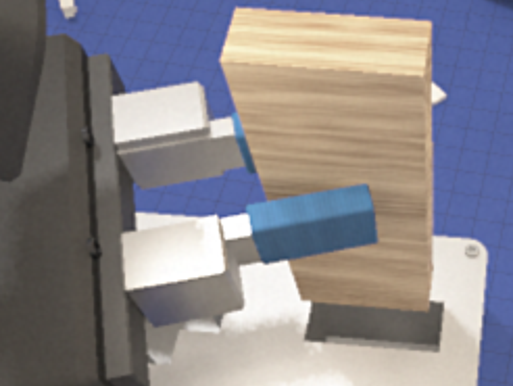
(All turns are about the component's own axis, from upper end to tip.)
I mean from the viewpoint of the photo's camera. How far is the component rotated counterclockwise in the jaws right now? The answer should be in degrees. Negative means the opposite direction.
-18.7
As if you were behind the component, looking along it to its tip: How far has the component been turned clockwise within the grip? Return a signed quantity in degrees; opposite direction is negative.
+18.7
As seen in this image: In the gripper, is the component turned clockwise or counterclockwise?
clockwise
